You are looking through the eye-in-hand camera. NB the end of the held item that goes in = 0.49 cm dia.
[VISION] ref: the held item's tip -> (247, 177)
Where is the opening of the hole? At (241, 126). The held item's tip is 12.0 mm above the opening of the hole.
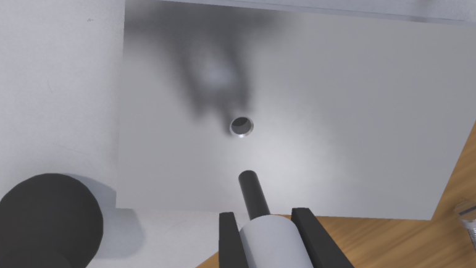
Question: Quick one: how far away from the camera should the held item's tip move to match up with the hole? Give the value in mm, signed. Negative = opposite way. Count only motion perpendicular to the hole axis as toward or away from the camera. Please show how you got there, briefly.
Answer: Tip at (247, 177), hole at (241, 126)
Gap along the axis ≈ 12.0 mm
Pushed straight in, it lands at (239, 151)
Its miss has a component of 23.0 px away from the camera
Scale that way ≈ 3.04 px/mm
Offset = 23.0 / 3.04 = 7.6 mm
=> -7.6

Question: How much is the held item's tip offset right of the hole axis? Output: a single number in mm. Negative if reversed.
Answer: -2.8

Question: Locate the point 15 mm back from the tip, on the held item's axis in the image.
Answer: (260, 218)

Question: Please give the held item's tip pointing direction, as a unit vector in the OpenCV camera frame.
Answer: [-0.06, -0.45, 0.89]

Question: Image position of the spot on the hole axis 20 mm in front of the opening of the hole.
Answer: (257, 170)
